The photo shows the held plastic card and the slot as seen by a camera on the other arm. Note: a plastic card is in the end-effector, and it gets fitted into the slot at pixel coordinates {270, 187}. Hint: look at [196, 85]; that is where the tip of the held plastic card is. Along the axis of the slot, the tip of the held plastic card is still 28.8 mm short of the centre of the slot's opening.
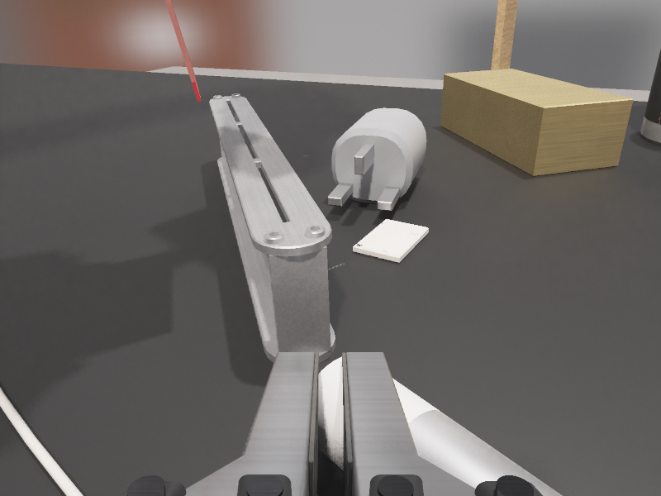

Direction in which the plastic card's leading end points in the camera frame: [0.20, 0.85, 0.49]

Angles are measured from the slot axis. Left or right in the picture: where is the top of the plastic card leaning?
Left

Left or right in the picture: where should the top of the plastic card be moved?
Right
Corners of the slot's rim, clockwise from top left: [255, 162], [260, 161], [290, 220], [282, 221]

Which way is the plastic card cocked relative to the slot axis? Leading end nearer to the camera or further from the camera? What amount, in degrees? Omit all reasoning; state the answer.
Further, 1°
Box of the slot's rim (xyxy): [255, 161, 290, 221]

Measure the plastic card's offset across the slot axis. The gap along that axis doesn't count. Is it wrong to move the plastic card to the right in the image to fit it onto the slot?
No

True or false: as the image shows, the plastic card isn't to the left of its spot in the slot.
False
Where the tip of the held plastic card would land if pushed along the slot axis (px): [209, 174]
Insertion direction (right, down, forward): [0.03, 0.89, 0.46]

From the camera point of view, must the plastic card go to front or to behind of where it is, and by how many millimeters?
To front, 17.8 mm

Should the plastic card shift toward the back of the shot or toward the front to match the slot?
Toward the front
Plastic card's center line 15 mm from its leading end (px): [179, 34]
